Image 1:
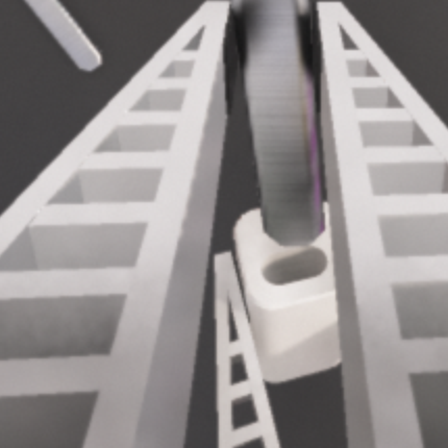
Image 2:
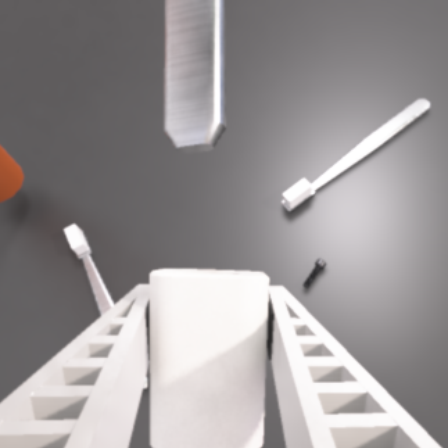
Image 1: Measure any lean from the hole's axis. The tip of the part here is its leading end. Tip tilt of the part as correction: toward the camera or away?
As correction, the tip should be tilted 11° away from the camera.
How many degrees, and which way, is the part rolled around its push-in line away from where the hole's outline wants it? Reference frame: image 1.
20° clockwise.
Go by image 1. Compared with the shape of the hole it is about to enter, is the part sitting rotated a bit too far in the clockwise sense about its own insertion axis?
Yes
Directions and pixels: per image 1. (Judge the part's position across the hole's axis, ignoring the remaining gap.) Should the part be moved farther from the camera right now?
Yes
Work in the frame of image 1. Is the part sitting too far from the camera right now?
No
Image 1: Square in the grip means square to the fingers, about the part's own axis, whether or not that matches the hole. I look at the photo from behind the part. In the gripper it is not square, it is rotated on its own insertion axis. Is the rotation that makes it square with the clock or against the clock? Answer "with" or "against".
against
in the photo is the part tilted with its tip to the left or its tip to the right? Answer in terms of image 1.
right
